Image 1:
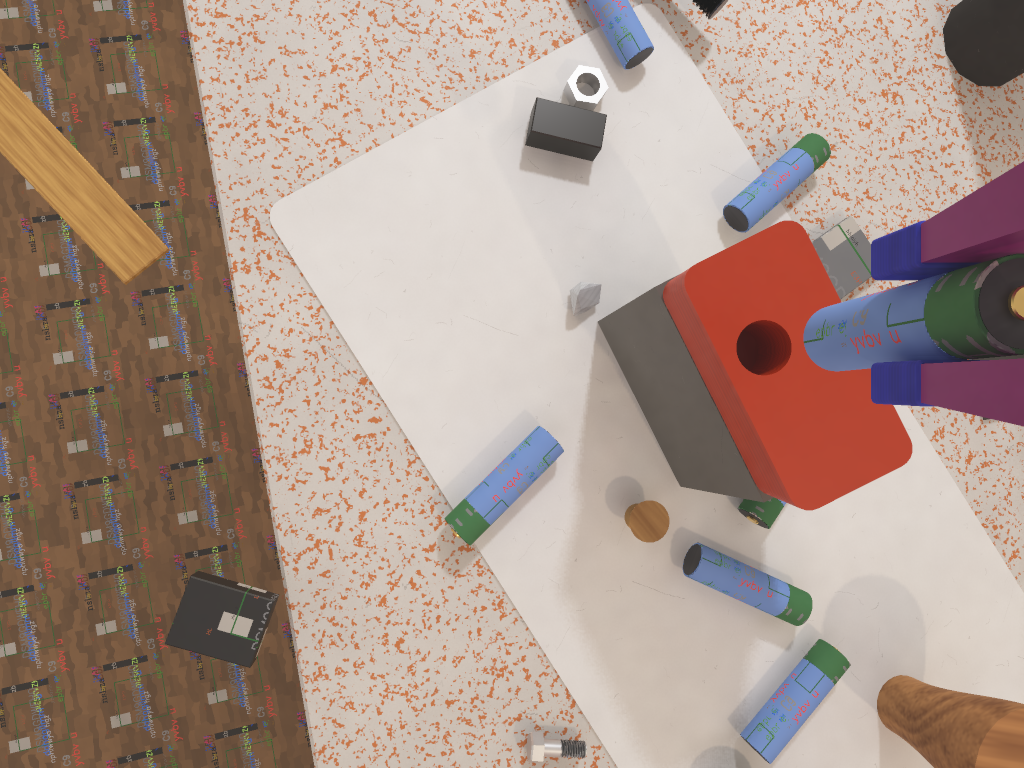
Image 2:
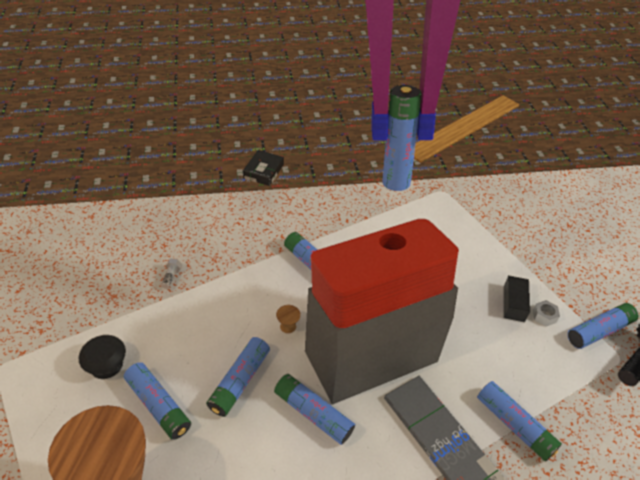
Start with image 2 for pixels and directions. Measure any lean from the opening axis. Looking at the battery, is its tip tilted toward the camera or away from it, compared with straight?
away
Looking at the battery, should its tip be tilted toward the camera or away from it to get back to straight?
toward
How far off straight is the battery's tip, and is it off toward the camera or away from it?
2°, away from the camera
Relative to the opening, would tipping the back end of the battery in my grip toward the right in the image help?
No
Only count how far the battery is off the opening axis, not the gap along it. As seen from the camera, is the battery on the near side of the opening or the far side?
near
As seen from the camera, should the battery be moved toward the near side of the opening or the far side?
far
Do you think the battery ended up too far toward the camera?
Yes
